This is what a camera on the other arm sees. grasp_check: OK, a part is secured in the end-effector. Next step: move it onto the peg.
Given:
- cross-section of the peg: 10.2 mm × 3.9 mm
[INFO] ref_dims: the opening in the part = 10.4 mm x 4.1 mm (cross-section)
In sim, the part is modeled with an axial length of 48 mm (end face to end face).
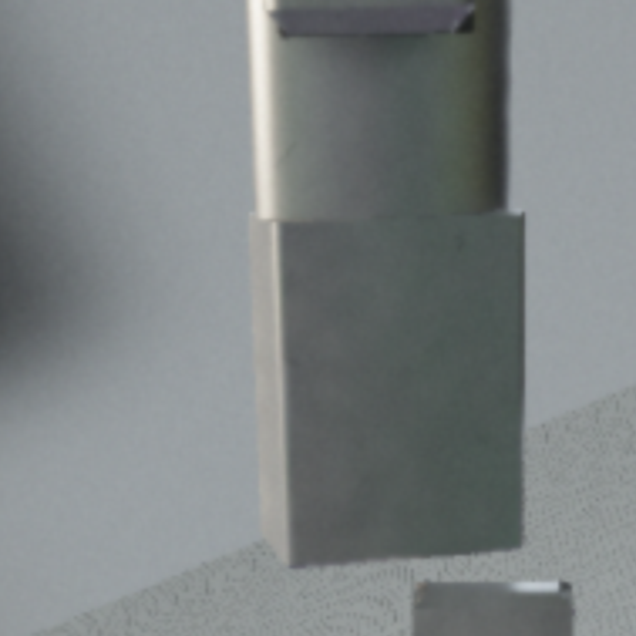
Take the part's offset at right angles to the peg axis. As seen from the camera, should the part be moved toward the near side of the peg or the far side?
near
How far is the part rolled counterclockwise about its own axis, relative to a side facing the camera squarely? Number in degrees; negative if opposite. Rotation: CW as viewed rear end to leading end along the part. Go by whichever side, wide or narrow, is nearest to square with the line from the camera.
14
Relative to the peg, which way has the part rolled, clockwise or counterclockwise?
Counterclockwise
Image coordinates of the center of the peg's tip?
(493, 586)
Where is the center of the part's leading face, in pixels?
(390, 543)
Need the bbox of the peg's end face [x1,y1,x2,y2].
[413, 578, 572, 594]
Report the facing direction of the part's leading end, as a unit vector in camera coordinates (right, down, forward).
[0.02, 0.94, 0.34]
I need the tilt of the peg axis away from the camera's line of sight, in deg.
74°
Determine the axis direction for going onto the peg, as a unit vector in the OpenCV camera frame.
[0.02, 0.94, 0.34]
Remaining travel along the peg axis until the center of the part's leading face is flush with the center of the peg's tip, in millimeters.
2.2 mm
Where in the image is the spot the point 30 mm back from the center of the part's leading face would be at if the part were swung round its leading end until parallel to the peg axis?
(381, 47)
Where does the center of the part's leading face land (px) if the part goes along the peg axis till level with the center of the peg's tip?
(390, 576)
